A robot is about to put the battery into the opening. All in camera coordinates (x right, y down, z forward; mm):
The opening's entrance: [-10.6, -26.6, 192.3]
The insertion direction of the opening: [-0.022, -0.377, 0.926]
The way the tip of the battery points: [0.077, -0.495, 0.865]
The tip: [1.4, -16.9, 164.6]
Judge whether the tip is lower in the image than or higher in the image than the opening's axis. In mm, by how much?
higher, 1.5 mm

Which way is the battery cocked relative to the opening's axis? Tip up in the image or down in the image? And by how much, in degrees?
up, 8 degrees

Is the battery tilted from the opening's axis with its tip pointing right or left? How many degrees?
right, 6 degrees

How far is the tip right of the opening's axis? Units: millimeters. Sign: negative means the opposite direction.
11.4
